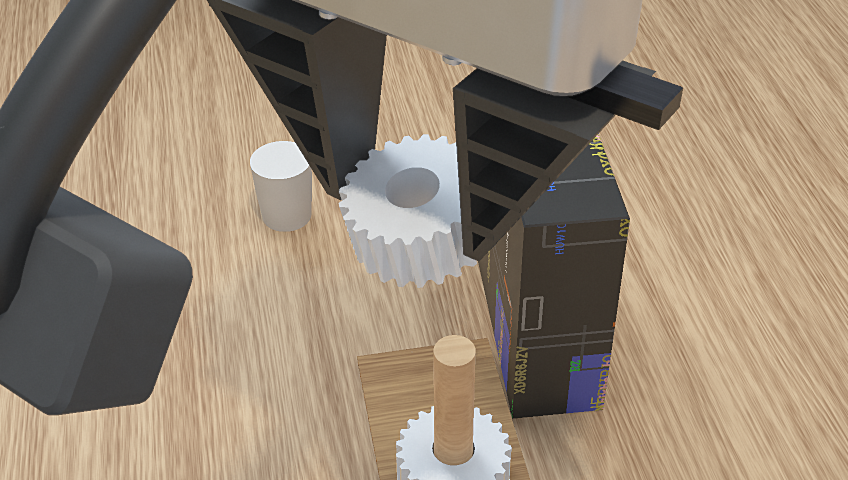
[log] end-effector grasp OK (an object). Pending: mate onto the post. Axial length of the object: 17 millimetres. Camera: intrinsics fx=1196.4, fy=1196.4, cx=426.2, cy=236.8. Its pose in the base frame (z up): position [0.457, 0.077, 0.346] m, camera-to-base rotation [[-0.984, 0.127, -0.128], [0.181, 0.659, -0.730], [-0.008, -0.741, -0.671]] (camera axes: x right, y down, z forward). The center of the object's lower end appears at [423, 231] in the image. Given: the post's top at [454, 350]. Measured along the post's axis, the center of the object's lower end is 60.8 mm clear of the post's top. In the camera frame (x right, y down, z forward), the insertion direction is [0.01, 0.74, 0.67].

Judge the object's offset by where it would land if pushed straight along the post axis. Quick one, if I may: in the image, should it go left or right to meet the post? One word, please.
right

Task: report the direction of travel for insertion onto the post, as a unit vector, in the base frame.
[0.00, 0.00, -1.00]

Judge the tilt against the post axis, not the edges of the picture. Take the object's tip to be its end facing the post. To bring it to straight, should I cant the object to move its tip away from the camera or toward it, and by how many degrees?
Tip toward the camera, 6°

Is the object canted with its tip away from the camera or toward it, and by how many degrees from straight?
Tip away from the camera, 6°

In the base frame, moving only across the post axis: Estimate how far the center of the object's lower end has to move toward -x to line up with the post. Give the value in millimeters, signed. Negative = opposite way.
11.0

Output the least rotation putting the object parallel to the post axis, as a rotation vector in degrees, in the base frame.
[5, -10, 0]

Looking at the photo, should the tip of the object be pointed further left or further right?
It should be pointed further left.

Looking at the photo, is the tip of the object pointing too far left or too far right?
It's pointing too far right.

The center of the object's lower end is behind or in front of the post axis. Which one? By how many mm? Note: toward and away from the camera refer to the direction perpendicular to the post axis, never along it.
12.0 mm in front

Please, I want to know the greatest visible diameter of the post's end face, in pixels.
42

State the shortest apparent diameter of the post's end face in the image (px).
31

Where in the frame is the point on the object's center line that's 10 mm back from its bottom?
[417, 206]

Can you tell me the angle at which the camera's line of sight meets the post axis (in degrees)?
42

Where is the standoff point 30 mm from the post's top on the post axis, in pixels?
[455, 281]

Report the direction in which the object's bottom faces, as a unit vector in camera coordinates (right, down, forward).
[0.17, 0.65, 0.74]

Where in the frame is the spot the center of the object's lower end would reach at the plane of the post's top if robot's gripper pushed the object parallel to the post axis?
[425, 379]
